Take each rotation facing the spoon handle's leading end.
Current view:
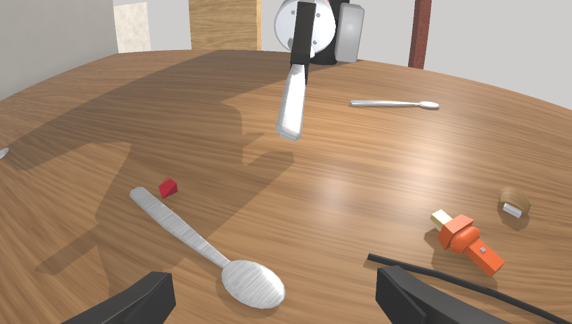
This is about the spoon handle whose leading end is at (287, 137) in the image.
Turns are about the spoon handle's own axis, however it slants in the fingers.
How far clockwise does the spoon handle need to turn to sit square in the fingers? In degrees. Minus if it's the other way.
-20
